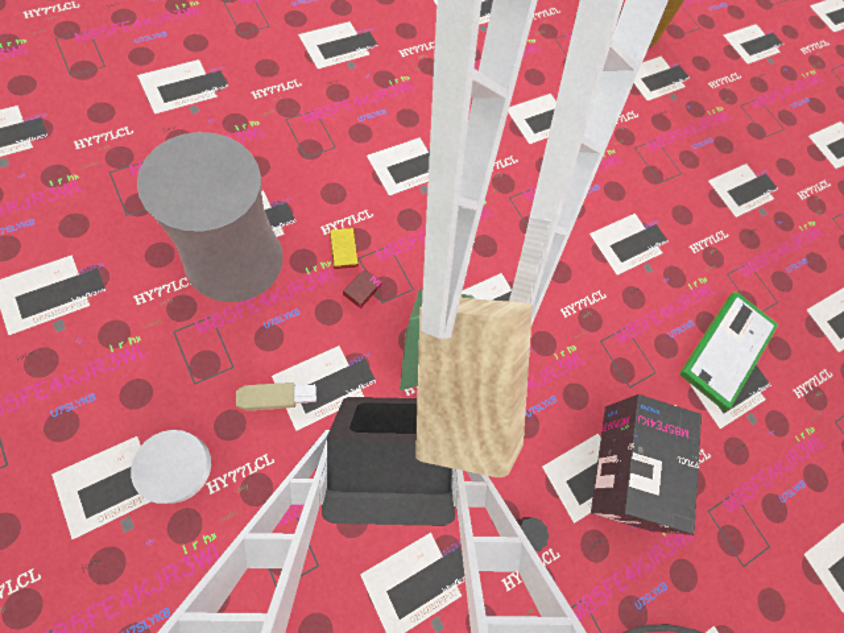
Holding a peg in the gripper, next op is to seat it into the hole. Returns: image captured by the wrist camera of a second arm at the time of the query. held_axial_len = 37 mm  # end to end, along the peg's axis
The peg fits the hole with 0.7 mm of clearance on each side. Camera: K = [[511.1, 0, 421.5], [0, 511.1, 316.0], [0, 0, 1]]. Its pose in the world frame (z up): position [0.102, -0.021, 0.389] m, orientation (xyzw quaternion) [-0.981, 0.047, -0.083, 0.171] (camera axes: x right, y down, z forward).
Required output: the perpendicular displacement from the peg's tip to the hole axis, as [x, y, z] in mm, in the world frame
[-16.1, 16.6, -26.1]
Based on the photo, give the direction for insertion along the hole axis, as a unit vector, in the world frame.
[-0.06, -0.86, -0.51]
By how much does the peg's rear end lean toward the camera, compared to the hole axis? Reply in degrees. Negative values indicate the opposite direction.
0
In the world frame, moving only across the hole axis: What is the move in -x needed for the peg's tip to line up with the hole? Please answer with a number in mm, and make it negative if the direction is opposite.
16.1
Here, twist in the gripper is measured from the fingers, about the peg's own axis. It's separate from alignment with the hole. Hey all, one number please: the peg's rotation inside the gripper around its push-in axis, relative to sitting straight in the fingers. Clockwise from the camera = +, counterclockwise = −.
-22°
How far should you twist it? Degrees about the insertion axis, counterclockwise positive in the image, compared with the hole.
+22
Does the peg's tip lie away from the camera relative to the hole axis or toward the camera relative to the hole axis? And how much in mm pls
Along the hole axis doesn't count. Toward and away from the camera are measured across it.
26.7 mm toward
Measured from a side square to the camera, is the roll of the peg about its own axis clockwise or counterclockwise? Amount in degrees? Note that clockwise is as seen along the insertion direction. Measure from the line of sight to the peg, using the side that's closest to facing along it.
15° clockwise
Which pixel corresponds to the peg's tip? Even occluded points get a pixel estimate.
(471, 449)
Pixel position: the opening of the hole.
(392, 417)
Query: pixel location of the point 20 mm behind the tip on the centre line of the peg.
(475, 374)
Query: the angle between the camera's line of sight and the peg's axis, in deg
65
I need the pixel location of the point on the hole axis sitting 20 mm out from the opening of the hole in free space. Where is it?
(394, 354)
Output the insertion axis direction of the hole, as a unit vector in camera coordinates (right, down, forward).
[-0.03, 0.98, 0.18]
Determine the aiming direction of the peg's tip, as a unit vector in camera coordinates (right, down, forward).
[-0.03, 0.98, 0.18]
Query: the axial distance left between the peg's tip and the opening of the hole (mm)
2.6
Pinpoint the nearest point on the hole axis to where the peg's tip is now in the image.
(393, 409)
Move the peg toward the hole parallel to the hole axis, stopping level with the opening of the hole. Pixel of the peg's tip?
(471, 459)
